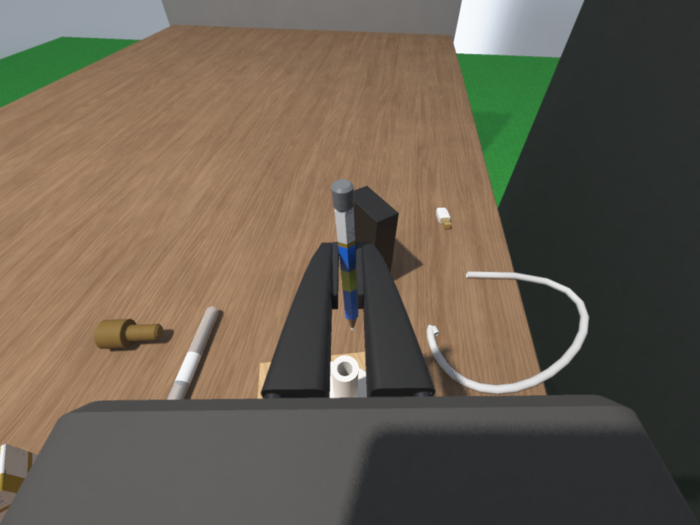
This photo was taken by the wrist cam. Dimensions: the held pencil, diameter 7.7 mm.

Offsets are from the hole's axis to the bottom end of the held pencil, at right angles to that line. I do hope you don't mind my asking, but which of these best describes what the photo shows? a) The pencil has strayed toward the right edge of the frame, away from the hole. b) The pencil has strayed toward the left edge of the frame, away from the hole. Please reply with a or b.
a
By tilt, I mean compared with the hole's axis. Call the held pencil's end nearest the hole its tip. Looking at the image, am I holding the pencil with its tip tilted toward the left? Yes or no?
No
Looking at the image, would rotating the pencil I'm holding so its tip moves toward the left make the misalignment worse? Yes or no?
No
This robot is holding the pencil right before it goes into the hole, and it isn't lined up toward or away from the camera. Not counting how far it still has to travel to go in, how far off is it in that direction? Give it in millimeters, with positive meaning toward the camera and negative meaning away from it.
-1.9 mm
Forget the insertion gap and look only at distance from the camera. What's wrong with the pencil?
Too far from the camera.
